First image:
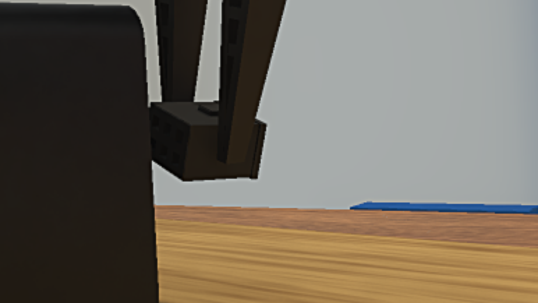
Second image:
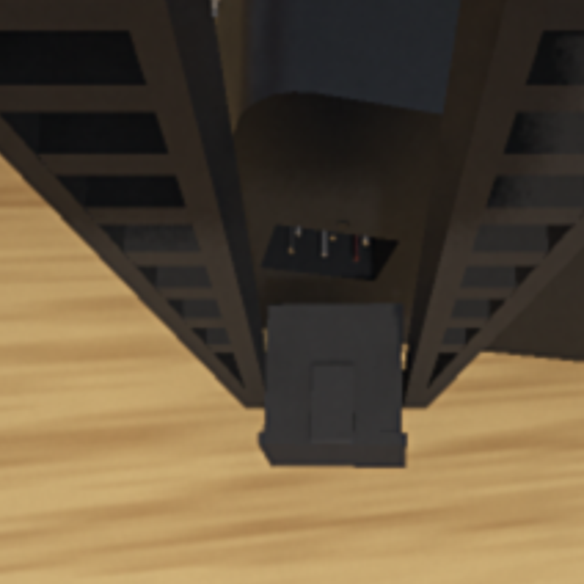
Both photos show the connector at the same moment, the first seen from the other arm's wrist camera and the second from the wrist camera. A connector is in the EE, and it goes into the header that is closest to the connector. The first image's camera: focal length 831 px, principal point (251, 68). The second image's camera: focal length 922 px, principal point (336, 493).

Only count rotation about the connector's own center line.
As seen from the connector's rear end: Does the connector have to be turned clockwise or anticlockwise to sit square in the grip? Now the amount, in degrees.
4 deg clockwise
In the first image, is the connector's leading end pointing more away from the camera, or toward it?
toward
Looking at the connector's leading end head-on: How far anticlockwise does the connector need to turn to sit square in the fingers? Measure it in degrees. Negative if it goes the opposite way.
4
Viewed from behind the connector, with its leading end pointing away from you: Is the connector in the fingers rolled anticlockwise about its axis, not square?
yes
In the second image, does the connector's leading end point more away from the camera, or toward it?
away
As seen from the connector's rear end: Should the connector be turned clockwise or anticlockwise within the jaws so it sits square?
clockwise
